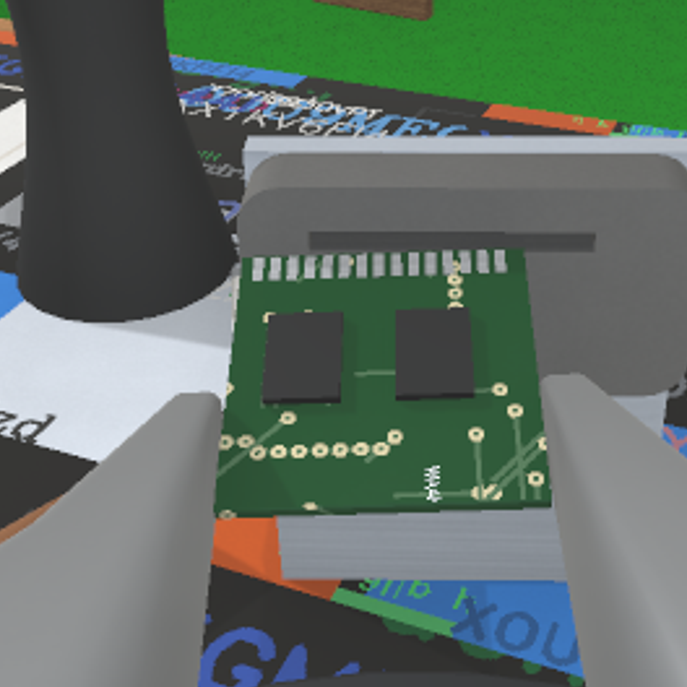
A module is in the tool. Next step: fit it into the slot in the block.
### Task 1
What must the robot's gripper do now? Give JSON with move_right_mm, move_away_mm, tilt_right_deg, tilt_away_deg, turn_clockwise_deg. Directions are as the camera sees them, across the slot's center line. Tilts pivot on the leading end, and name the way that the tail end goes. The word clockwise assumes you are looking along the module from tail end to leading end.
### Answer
{"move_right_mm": 8.0, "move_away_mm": -0.8, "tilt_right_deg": -2, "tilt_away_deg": -15, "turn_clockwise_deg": 1}
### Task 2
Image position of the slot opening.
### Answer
(451, 242)
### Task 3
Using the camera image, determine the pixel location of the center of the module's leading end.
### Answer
(383, 256)
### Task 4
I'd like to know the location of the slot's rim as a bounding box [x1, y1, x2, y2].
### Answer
[307, 231, 596, 252]
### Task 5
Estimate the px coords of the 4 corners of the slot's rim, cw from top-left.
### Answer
(307, 231), (596, 232), (594, 252), (309, 251)
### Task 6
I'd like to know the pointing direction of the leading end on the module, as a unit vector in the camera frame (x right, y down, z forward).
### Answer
[-0.02, -0.73, 0.68]
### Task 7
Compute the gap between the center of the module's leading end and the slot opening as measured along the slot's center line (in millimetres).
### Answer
2.3
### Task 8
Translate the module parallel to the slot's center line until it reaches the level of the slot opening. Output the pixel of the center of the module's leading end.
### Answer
(384, 246)
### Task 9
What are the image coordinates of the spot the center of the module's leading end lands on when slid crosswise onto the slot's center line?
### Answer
(451, 252)
